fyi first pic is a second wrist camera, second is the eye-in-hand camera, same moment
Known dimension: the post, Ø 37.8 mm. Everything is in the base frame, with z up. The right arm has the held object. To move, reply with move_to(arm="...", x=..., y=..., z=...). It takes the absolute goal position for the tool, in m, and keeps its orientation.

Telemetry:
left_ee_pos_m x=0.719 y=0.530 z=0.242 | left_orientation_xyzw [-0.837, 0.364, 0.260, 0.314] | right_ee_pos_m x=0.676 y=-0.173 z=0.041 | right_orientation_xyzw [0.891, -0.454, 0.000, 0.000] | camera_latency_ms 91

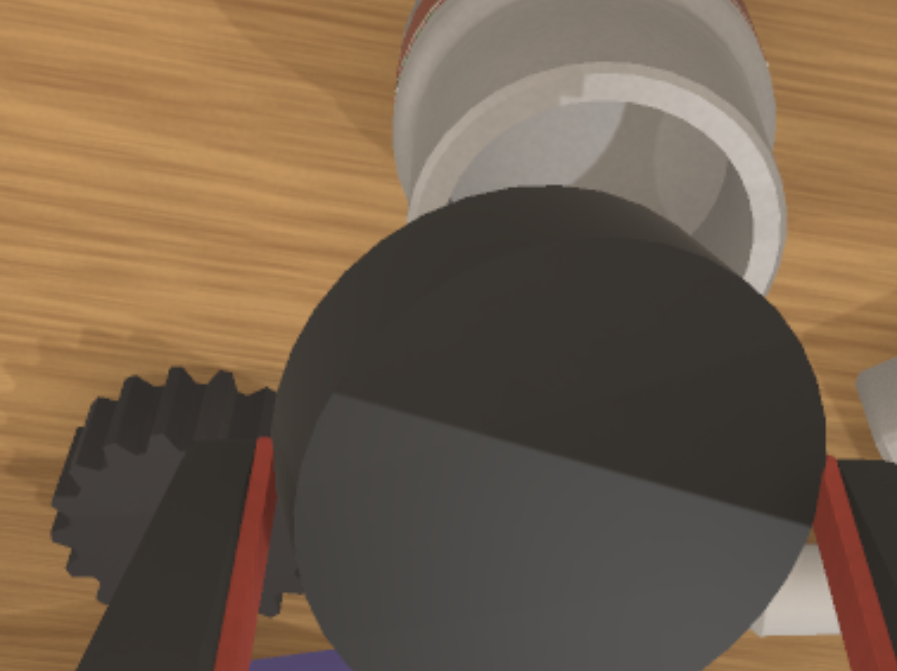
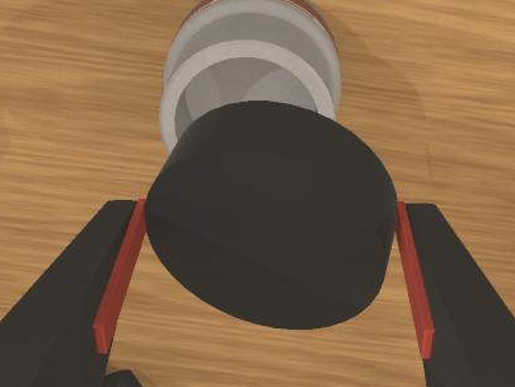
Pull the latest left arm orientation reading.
[-0.837, 0.364, 0.260, 0.314]
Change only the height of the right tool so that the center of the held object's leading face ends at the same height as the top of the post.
move_to(arm="right", x=0.676, y=-0.173, z=0.011)
